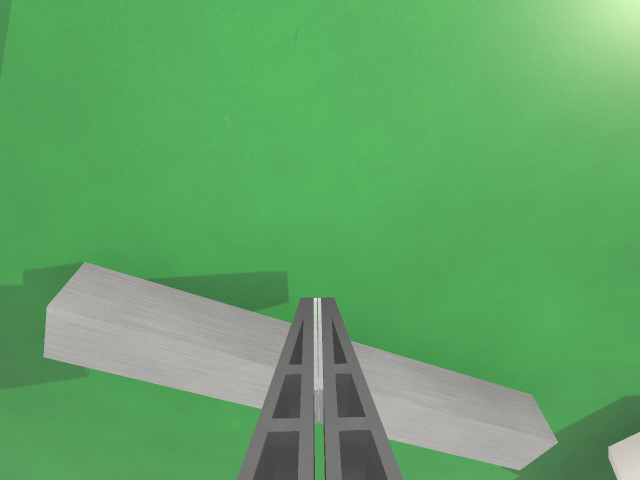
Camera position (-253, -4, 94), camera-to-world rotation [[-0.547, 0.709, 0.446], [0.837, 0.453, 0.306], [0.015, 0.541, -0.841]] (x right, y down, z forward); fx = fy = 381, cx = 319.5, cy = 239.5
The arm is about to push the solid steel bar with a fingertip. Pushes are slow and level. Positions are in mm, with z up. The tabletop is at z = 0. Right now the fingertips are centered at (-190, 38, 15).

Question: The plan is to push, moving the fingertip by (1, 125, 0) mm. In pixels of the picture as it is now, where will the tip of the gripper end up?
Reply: (587, 443)

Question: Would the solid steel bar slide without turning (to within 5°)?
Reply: Yes.
